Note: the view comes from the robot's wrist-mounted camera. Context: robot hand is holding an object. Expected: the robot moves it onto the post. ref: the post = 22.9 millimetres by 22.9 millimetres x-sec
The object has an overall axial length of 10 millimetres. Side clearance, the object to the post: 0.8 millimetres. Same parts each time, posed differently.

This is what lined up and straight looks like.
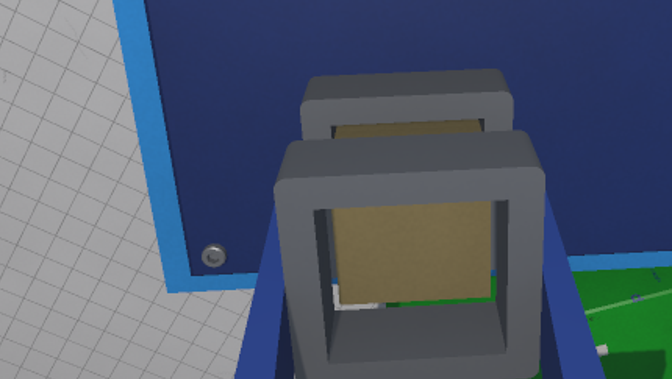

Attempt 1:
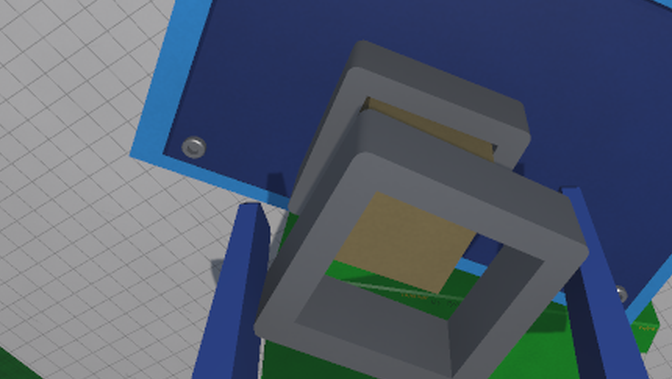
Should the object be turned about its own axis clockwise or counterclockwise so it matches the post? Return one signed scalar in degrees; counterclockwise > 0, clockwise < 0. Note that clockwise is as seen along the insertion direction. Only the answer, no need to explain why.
+5

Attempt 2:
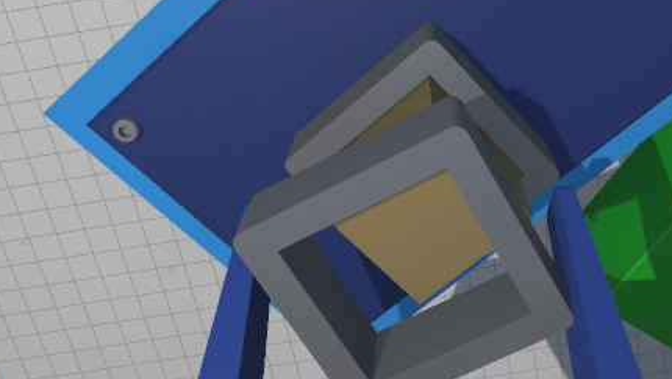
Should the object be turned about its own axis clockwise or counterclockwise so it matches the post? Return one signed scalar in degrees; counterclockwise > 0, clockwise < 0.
+13

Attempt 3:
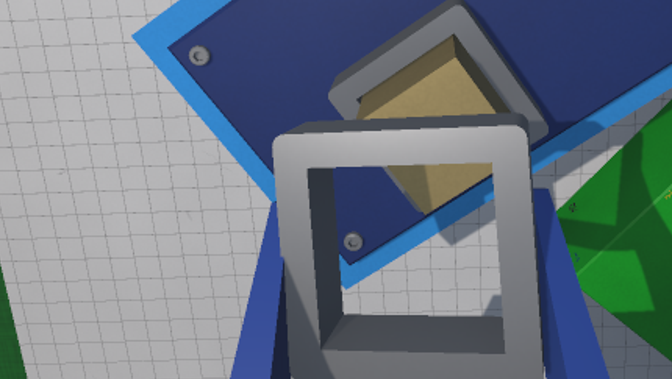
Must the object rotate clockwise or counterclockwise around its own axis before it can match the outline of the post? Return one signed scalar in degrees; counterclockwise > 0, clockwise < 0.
+30

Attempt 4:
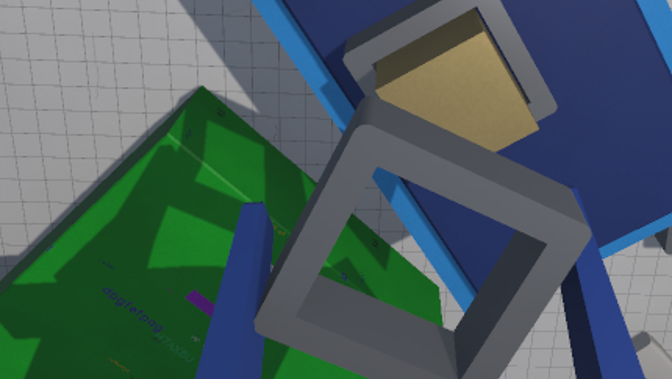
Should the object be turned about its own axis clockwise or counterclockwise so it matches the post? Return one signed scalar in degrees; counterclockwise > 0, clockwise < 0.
-33

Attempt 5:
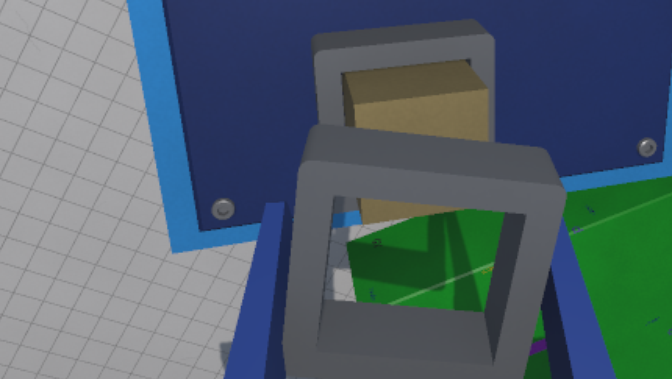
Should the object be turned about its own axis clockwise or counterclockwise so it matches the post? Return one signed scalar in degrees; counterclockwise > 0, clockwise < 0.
+10
